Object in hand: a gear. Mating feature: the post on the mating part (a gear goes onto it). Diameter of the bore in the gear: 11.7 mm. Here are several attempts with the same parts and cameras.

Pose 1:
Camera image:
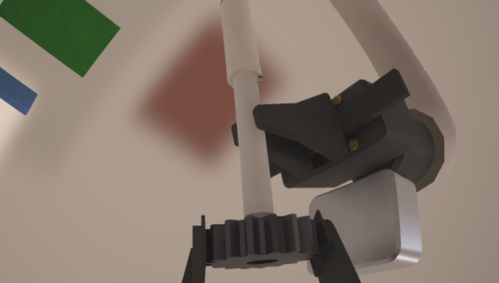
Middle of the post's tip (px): (259, 216)

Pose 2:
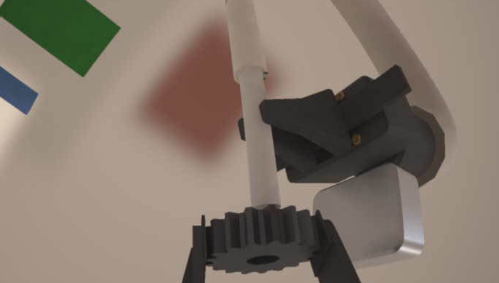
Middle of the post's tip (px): (266, 208)

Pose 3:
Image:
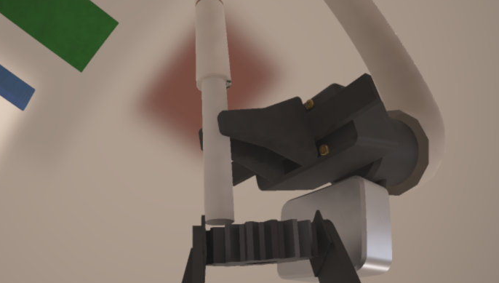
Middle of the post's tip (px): (219, 222)

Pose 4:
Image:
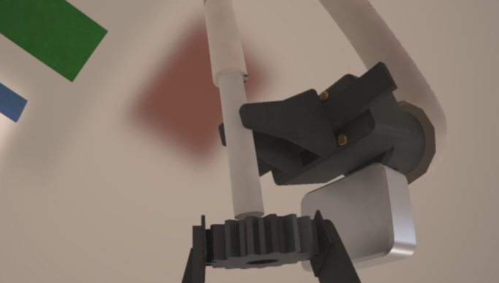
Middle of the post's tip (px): (249, 215)

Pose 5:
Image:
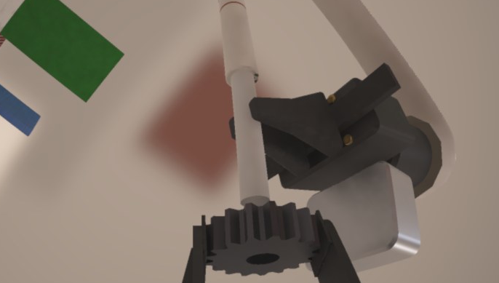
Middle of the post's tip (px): (255, 201)
